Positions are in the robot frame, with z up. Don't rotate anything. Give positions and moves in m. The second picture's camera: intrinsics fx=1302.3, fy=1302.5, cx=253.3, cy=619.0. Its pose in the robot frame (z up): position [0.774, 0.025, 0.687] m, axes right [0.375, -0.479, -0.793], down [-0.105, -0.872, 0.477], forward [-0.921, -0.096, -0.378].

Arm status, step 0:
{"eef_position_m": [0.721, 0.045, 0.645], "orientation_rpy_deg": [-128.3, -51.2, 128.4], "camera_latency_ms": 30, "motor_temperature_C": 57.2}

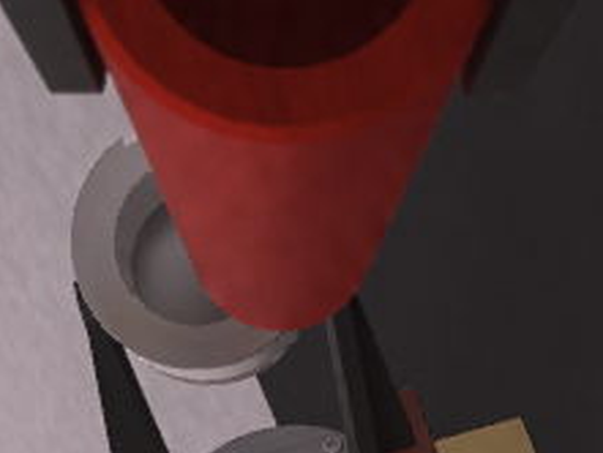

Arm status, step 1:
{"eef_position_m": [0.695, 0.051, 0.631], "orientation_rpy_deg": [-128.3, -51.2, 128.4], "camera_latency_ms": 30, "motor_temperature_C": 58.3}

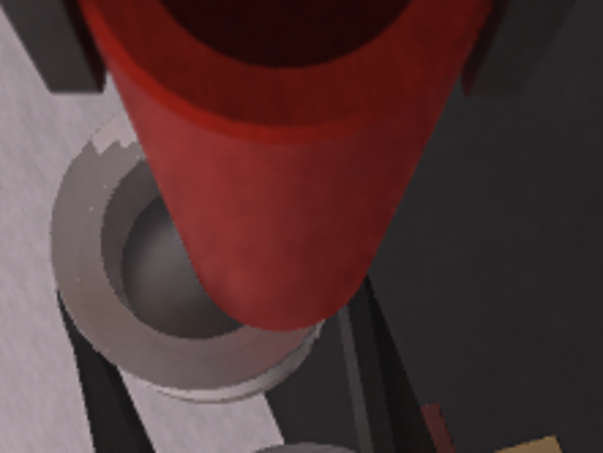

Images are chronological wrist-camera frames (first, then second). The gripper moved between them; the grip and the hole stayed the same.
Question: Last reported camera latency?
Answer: 30 ms
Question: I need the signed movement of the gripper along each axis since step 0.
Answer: [-0.026, 0.006, -0.014]
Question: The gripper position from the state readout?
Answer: [0.695, 0.051, 0.631]
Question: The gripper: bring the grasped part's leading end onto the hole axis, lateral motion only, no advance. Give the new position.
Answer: [0.690, 0.056, 0.640]
